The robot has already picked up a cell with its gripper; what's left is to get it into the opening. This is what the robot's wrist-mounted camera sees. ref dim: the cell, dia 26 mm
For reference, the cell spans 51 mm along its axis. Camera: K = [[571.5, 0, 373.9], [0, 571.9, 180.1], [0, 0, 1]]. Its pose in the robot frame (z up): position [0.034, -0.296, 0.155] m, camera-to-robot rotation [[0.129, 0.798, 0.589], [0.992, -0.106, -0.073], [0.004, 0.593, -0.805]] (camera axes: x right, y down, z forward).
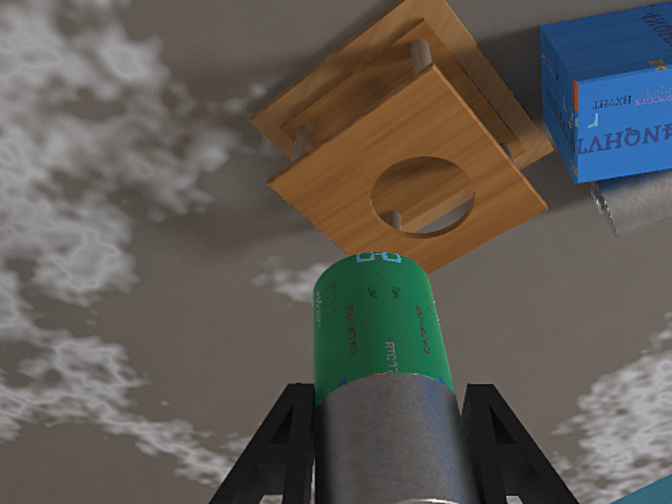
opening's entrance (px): (422, 199)
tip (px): (371, 293)
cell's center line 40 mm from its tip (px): (393, 476)
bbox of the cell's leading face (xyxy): [313, 250, 430, 331]
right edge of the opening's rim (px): (475, 196)
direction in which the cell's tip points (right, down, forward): [-0.09, -0.60, 0.80]
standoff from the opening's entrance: 34 mm
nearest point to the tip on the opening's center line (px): (433, 294)
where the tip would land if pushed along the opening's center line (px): (371, 198)
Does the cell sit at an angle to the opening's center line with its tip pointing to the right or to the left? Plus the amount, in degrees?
left, 5°
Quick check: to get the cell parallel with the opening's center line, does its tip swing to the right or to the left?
right
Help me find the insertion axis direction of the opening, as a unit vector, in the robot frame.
[0.00, 0.00, -1.00]
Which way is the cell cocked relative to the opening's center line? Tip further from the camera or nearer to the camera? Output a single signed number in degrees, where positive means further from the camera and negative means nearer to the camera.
-1
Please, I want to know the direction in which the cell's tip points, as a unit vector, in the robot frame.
[-0.02, -0.09, -1.00]
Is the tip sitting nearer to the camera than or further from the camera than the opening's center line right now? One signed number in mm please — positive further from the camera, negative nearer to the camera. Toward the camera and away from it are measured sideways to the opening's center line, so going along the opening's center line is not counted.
-1
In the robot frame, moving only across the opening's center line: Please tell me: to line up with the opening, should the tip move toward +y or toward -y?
+y
